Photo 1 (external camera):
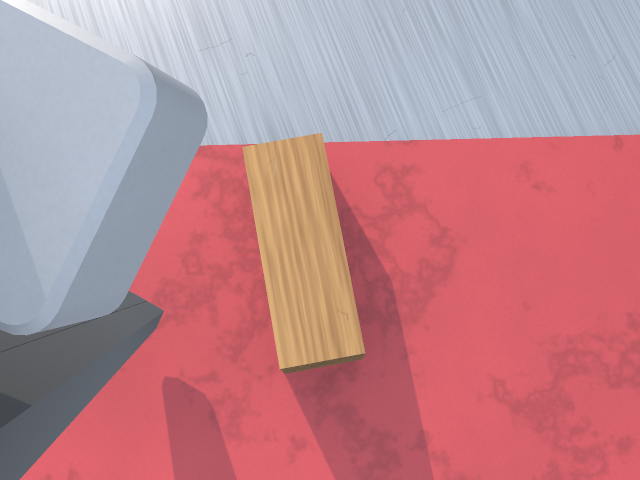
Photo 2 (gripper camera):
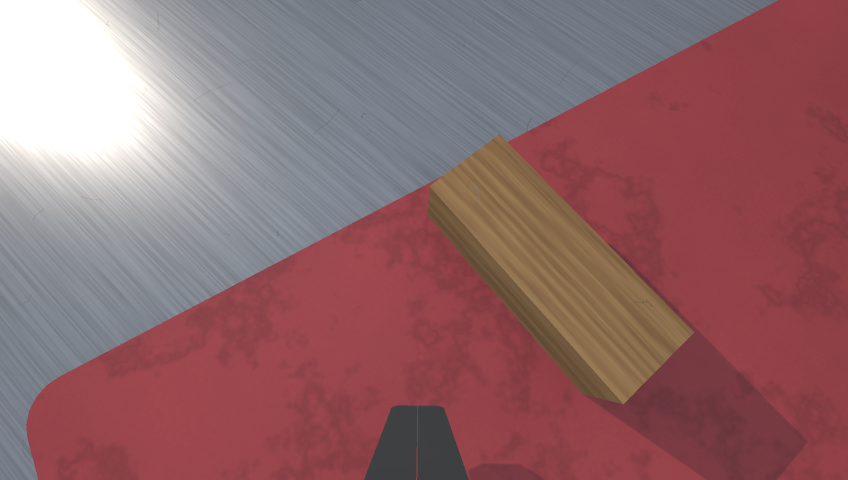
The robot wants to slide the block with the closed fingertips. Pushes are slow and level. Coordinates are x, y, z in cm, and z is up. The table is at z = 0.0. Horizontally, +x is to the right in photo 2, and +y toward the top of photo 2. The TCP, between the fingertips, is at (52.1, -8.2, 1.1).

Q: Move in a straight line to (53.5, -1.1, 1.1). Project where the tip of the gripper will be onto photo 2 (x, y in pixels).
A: (466, 144)

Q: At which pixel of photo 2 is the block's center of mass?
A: (541, 265)

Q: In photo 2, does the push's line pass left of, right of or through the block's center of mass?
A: Left of it

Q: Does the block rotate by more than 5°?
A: Yes.
